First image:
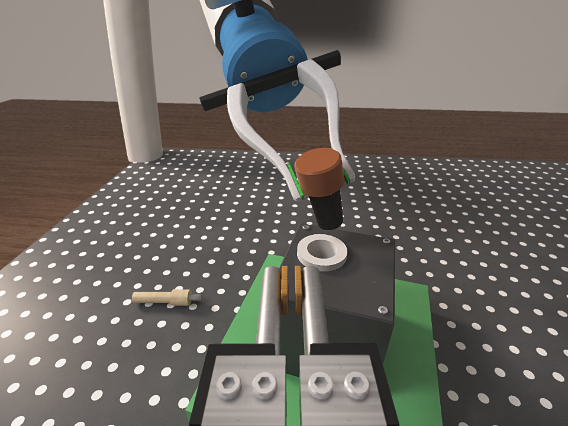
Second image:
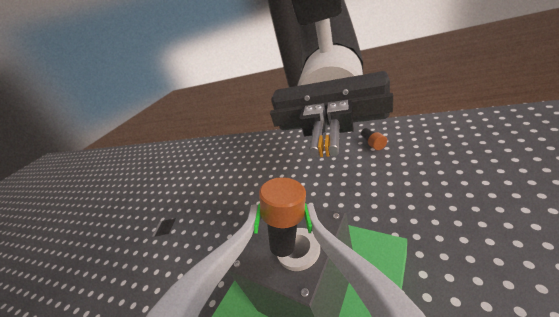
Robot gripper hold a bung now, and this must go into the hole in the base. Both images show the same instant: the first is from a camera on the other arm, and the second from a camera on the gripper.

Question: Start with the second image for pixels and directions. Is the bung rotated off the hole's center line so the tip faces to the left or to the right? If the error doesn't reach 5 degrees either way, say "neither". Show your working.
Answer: Tip at (282, 246)
30 mm back along its center line: (282, 208)
If it were straight, that would be at (266, 212)
The difference has a component of 16.0 px to the right
At about 1.9 px/mm, that's 16.0 / 1.9 = 8.4 mm
Its top leans asin(8.4 / 30) = 16° that way, so its tip points to the left
=> left
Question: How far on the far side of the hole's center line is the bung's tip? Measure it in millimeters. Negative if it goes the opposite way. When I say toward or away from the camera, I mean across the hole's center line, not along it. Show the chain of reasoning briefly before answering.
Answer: The second image: tip at (282, 246), hole at (297, 246)
The first image: tip at (330, 221), hole at (322, 248)
Let g be the gap along the axis, d the offset away from the second image's camera, and s the offset to the right in the second image
s ≈ -8.6 mm
In the second image it looks 3.2 mm out along the axis: 0.59 g + 0.8 d + 0.04 s = 3.2
In the first image it looks 16.3 mm out along the axis: 0.78 g - 0.48 d - 0.39 s = 16.3
Solving: g = 13.3 mm, d = -5.4 mm
=> -5.4
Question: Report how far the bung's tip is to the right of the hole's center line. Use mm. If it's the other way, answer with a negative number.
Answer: -8.6
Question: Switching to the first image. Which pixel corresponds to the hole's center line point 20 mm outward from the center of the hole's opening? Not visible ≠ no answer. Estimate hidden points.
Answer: (324, 219)
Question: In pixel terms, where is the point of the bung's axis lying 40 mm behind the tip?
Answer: (317, 163)
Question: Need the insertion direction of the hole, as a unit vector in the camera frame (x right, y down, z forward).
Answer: [0.00, 0.85, 0.53]
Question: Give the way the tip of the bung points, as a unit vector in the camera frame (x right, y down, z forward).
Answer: [0.25, 0.74, 0.62]
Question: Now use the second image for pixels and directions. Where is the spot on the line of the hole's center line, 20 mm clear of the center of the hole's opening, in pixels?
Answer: (289, 226)
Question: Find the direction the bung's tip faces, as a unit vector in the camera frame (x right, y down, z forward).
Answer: [0.00, 0.86, 0.51]
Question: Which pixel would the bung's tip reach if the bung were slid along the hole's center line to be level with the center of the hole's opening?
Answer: (287, 258)
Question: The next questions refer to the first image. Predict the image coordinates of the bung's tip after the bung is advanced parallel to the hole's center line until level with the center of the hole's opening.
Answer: (328, 239)
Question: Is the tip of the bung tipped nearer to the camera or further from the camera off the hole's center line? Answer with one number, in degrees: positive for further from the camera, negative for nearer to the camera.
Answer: 10
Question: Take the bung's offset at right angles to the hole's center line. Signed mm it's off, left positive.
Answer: -3.2 mm
